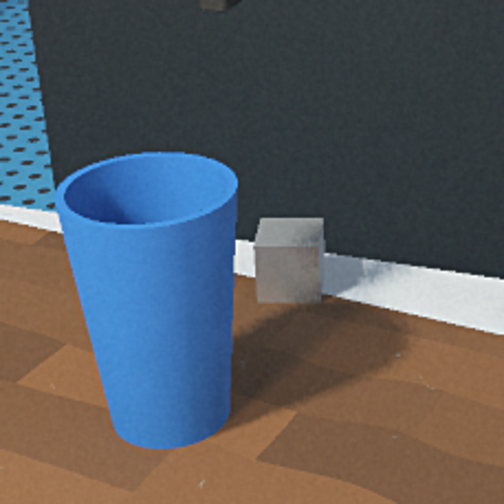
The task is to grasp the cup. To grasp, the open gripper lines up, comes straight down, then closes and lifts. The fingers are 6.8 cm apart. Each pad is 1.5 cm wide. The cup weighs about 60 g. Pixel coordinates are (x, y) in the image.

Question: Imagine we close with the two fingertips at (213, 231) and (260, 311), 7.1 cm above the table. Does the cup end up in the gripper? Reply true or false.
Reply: false
